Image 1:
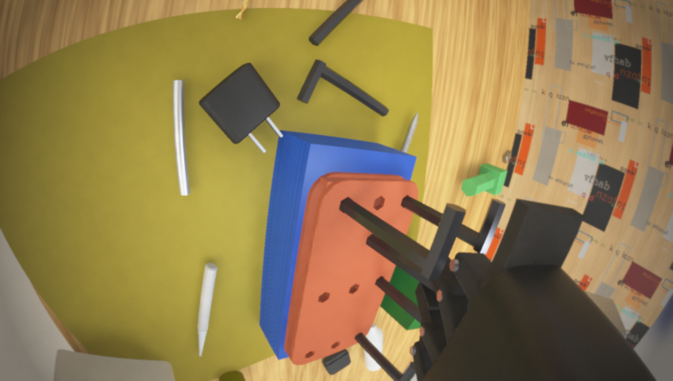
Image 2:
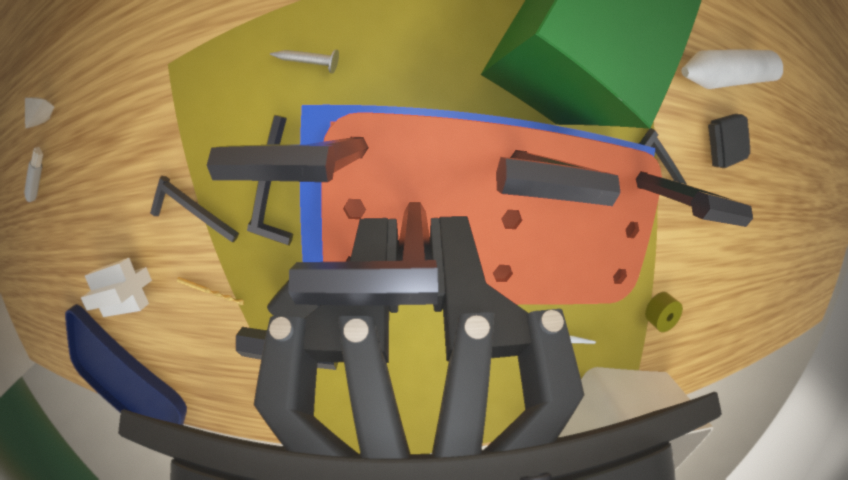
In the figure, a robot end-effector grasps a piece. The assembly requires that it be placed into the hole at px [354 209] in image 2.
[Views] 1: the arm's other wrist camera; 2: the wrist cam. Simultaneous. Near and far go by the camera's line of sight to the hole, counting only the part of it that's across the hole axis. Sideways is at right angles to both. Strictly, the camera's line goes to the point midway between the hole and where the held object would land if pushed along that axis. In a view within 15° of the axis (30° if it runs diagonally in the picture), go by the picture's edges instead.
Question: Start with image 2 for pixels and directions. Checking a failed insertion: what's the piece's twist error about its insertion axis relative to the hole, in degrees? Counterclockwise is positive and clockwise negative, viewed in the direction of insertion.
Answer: 5°
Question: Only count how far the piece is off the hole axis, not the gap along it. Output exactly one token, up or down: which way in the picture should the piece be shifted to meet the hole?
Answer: up
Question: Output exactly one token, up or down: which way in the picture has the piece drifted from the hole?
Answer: down
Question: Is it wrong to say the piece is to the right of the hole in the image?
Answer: No
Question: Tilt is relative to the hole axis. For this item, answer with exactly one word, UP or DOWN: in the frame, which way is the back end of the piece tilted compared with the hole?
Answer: UP
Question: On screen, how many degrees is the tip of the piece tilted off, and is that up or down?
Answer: 3°, down
